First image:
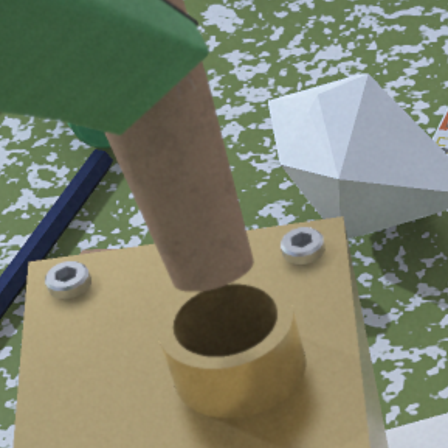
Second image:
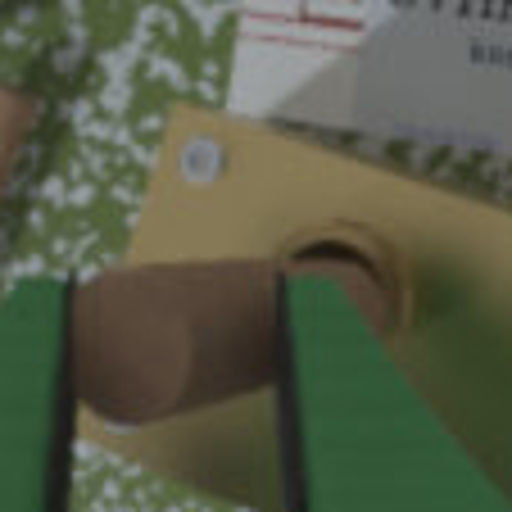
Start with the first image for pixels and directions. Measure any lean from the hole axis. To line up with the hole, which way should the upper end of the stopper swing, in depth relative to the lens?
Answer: Toward the lens
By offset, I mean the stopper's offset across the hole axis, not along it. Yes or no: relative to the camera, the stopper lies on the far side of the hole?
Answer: No
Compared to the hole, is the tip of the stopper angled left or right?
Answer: Right.
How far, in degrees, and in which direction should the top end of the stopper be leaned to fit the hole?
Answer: 3° to the right
